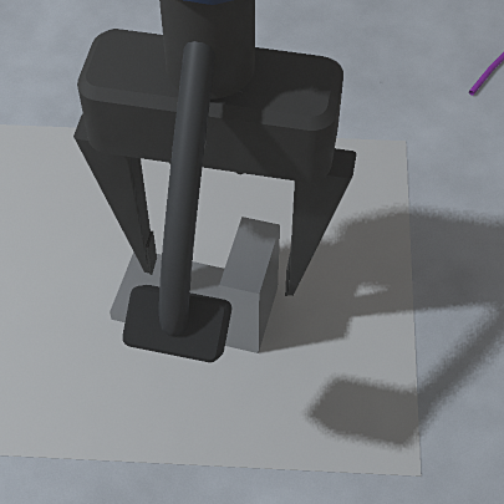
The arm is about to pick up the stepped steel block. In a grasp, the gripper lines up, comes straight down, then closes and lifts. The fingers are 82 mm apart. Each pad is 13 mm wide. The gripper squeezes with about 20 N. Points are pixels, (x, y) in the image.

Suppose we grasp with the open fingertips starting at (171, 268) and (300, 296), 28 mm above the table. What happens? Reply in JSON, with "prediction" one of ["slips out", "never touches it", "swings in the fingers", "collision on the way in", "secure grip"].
{"prediction": "secure grip"}
